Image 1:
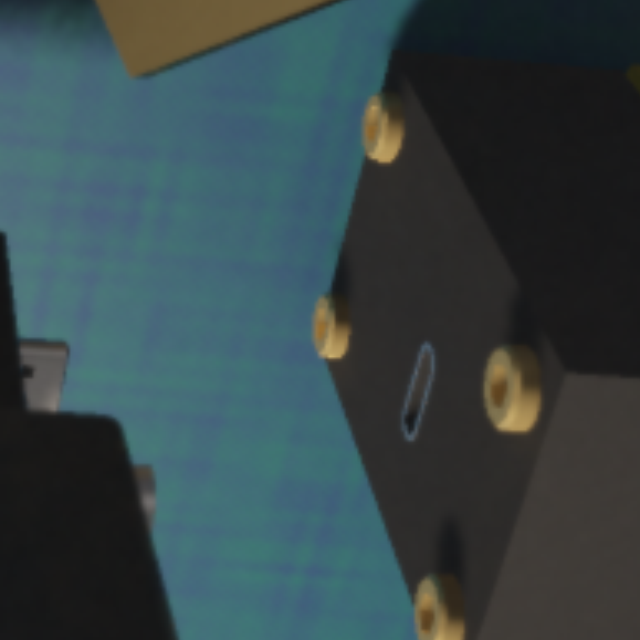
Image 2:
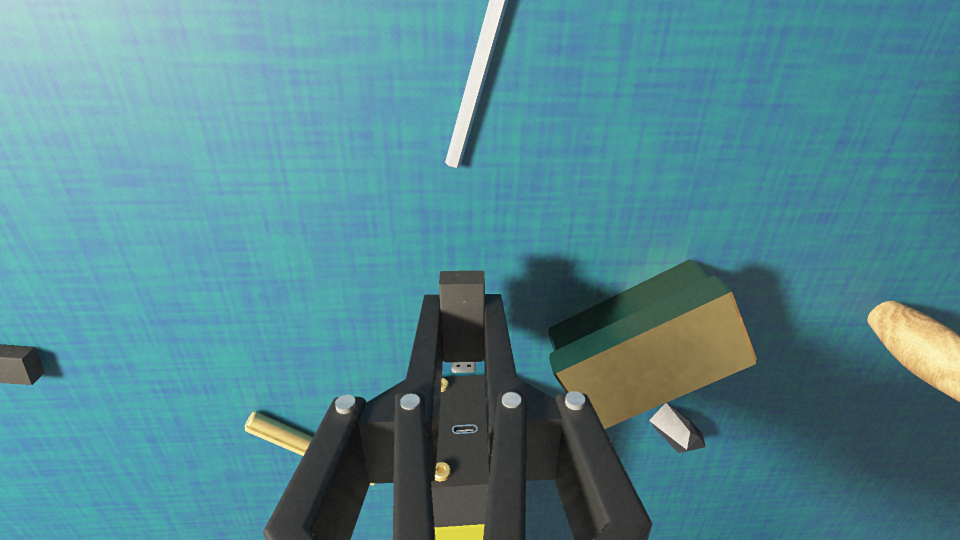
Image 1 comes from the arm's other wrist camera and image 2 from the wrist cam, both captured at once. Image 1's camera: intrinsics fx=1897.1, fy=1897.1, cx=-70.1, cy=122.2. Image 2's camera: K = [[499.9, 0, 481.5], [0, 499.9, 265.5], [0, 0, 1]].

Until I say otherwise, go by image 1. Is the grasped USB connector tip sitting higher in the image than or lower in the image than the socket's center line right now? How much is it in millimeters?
lower, 1 mm

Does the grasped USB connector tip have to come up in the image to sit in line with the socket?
yes

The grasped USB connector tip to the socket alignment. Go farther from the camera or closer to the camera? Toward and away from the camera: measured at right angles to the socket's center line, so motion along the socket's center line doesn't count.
farther

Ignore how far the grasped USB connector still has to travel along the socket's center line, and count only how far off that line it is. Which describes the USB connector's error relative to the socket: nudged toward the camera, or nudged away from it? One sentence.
It's nudged toward the camera.
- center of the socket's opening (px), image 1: [418, 391]
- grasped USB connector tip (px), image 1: [61, 381]
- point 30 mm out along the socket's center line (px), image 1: [84, 366]
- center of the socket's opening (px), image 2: [464, 429]
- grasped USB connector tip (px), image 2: [463, 370]
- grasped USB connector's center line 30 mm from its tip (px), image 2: [462, 298]
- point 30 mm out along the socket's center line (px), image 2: [463, 370]
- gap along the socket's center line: 32 mm
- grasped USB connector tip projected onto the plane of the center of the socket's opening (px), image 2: [465, 434]
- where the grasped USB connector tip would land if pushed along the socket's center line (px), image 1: [425, 409]

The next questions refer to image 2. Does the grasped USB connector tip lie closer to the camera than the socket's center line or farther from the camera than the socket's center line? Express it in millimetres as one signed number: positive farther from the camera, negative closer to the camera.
-2

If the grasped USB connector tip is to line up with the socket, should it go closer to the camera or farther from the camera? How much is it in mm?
farther, 2 mm
